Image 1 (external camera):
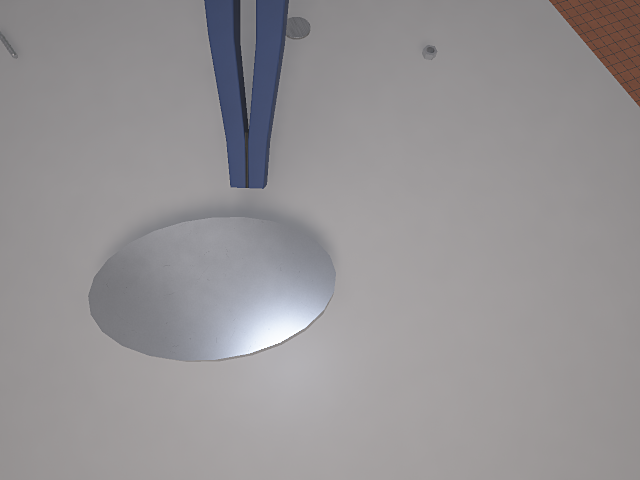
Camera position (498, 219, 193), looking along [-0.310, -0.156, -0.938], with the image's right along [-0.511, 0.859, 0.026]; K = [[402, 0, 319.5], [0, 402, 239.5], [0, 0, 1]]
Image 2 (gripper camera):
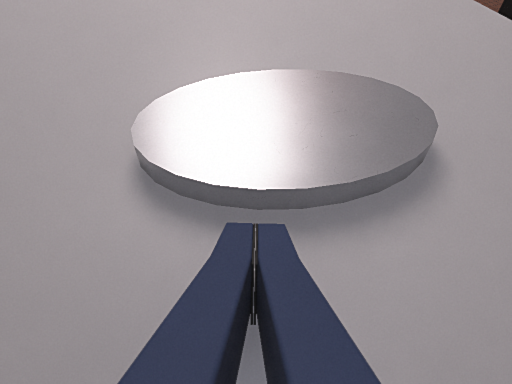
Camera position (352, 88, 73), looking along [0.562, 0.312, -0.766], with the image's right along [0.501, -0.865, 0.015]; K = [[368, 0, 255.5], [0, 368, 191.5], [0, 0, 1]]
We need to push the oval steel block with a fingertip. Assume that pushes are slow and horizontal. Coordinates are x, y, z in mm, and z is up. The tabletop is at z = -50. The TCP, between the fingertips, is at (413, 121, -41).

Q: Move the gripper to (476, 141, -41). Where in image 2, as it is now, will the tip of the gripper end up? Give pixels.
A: (287, 129)

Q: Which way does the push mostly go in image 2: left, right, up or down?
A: up

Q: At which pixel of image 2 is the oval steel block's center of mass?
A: (286, 130)

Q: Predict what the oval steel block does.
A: It slides along with almost no turn.
